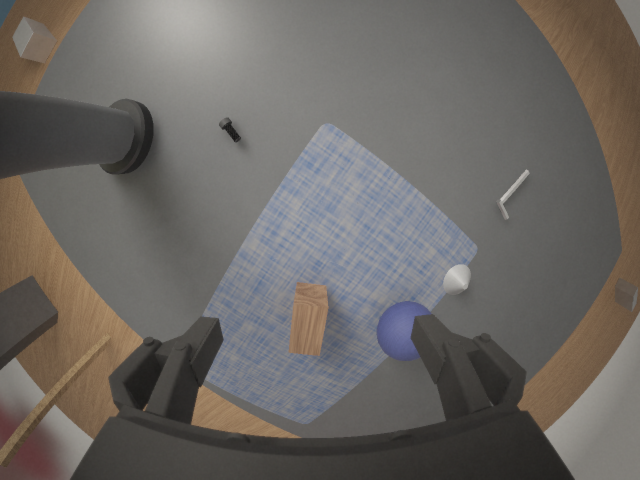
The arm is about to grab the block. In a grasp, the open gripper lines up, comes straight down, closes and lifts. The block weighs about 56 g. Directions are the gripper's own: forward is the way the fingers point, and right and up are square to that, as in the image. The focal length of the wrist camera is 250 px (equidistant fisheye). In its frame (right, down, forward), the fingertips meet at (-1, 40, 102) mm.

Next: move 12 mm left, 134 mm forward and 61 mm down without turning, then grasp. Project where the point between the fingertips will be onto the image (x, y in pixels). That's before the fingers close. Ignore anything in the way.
(304, 303)

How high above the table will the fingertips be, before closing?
26 mm

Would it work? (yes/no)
yes
